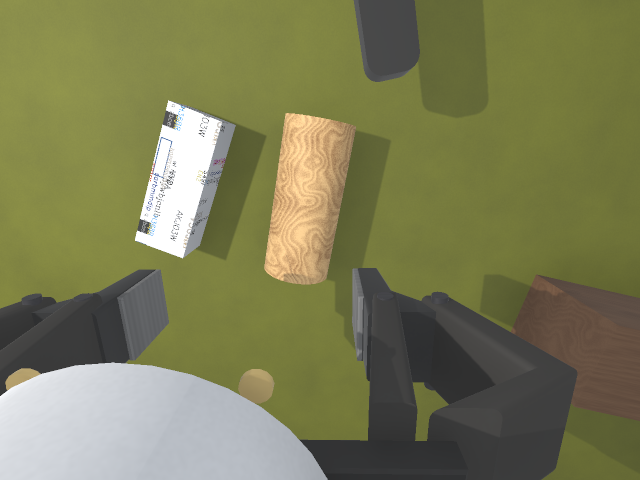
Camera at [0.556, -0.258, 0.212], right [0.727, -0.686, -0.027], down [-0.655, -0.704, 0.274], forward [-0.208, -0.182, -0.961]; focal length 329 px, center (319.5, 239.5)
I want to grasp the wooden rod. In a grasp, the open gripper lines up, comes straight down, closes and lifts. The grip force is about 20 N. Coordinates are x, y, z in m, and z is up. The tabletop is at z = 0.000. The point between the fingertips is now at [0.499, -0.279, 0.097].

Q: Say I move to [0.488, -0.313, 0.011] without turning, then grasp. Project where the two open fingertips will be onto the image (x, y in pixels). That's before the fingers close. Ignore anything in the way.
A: [256, 283] and [365, 282]

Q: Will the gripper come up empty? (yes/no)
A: yes

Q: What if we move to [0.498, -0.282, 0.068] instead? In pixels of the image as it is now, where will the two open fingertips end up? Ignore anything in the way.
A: [198, 274] and [350, 274]

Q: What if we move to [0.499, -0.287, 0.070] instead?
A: [206, 282] and [359, 281]

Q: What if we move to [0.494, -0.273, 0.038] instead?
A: [202, 248] and [331, 246]

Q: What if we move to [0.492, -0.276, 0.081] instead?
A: [166, 285] and [331, 284]

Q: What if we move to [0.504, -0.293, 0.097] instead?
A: [201, 312] and [386, 312]

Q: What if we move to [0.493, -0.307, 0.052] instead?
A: [238, 300] and [373, 300]

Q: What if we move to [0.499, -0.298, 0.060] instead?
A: [229, 288] and [372, 288]

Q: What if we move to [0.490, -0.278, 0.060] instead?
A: [188, 273] and [331, 272]
